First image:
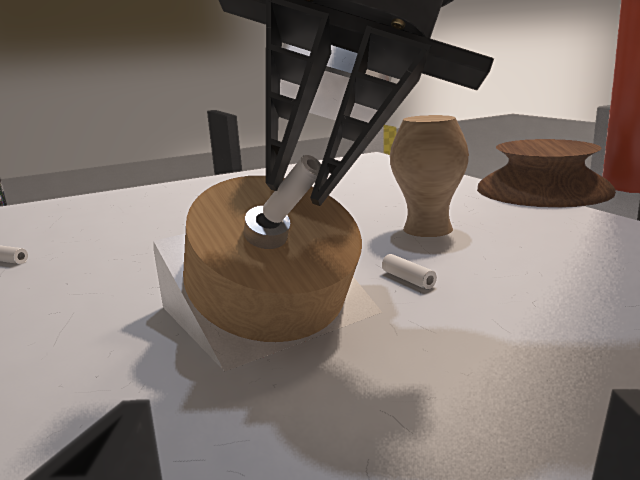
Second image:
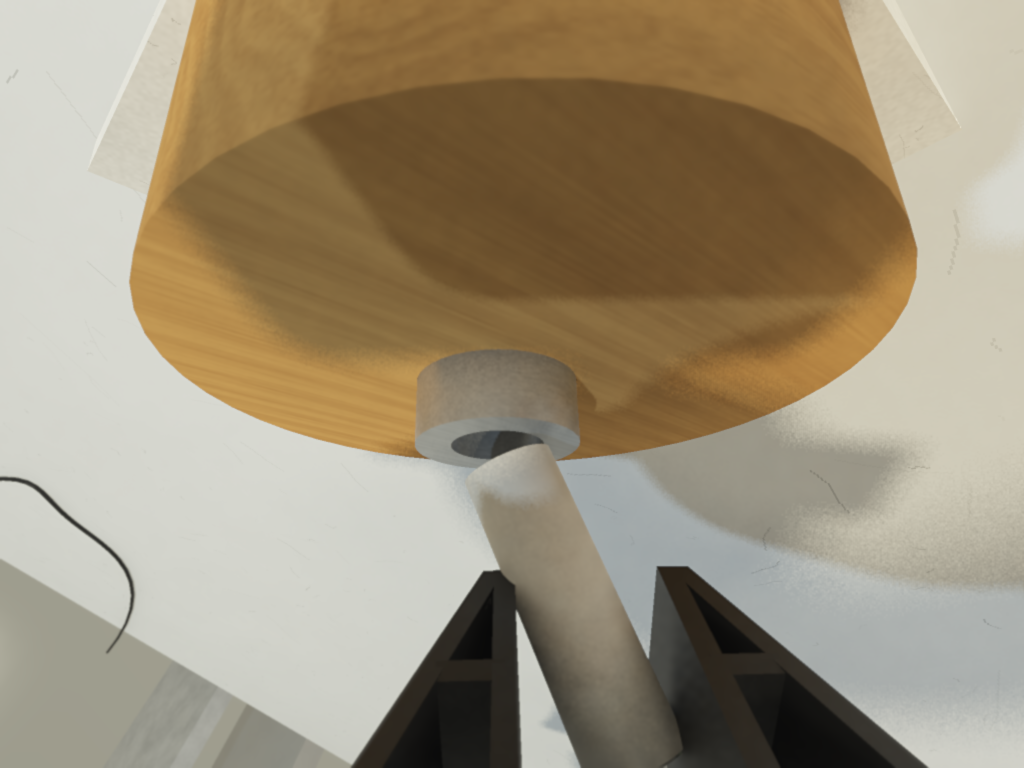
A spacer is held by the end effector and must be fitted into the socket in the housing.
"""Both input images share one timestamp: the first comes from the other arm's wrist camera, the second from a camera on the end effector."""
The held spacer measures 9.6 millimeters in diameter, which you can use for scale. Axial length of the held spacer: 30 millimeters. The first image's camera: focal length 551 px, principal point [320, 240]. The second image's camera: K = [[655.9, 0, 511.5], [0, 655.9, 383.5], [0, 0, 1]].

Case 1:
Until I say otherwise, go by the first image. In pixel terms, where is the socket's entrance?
[268, 220]
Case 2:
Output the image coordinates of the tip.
[273, 212]
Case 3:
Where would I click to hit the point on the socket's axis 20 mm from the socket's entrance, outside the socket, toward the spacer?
[275, 179]
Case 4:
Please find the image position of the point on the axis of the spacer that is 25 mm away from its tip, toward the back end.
[305, 173]
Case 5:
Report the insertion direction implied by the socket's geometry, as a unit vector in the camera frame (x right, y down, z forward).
[-0.20, 0.73, 0.65]
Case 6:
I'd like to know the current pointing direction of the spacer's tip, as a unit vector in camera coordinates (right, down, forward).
[-0.53, 0.56, 0.64]
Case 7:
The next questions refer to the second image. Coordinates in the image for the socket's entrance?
[497, 445]
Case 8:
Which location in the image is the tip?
[507, 465]
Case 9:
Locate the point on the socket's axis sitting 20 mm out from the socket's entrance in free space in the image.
[500, 642]
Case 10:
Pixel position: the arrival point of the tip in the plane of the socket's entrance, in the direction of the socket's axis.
[506, 440]
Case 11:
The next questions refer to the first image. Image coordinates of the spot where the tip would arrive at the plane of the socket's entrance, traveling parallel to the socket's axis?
[272, 218]
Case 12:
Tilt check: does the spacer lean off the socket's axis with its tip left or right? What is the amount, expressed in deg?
left, 21 deg
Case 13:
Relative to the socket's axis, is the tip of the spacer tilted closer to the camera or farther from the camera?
farther
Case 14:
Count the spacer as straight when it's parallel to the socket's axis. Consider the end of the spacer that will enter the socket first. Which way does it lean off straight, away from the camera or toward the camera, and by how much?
Away from the camera, 6°
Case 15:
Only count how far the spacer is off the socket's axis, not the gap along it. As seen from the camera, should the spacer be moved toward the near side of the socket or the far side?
near
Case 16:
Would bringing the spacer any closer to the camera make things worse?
No
